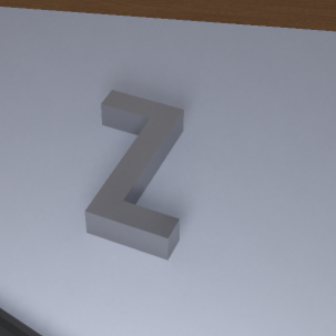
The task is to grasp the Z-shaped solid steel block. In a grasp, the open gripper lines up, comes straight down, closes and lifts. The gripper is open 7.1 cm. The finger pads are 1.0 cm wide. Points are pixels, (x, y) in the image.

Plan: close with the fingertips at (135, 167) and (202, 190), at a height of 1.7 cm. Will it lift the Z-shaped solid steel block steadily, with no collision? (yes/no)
no
